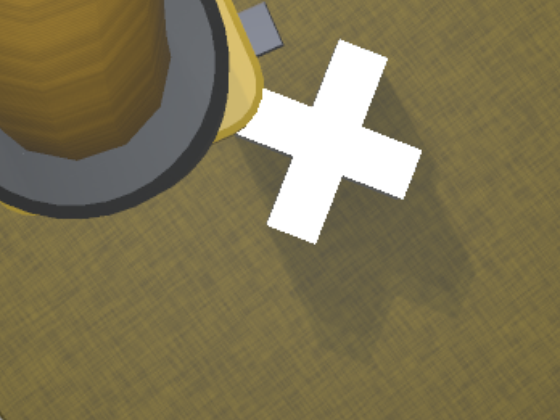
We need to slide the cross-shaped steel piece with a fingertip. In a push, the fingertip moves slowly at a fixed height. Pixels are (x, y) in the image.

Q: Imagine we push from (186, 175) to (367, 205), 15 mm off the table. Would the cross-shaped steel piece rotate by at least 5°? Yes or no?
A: Yes
